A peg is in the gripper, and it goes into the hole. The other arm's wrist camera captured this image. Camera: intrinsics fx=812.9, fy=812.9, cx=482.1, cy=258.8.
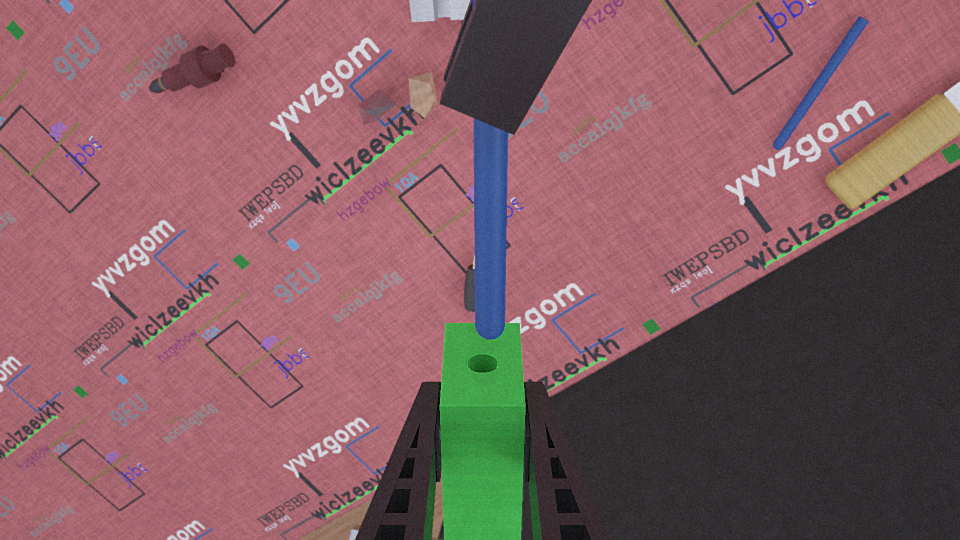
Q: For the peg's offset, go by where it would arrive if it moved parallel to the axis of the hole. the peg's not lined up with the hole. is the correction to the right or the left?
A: to the left
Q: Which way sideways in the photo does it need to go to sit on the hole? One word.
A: left
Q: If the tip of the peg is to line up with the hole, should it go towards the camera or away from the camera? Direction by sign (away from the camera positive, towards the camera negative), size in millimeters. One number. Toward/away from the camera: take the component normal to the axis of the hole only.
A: 23
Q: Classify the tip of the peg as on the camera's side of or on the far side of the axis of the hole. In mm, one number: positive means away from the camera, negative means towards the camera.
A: -23
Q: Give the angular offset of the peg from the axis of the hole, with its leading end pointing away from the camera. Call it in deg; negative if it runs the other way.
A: 2
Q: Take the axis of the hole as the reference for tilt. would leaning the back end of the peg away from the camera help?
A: yes
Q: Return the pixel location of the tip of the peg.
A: (489, 336)
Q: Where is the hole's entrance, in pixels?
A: (482, 362)
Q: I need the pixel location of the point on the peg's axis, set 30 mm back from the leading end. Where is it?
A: (490, 184)
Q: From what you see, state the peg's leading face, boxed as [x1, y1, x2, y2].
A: [483, 332, 496, 340]
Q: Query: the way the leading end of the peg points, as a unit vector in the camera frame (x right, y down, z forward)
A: [0.00, 0.84, 0.54]
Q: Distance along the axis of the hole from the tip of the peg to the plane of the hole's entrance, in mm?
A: 23 mm
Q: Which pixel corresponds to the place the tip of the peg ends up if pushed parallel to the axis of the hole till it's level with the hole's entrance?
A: (489, 434)
